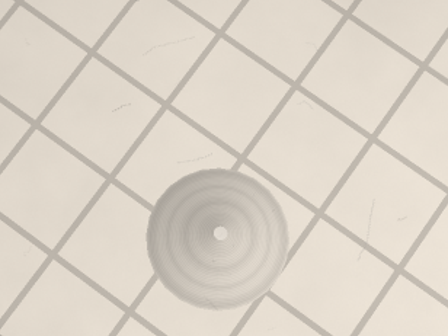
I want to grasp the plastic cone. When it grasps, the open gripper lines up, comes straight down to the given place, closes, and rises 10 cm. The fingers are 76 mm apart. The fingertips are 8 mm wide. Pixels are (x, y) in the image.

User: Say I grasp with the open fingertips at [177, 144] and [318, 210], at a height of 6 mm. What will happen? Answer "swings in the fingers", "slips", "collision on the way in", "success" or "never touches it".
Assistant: never touches it
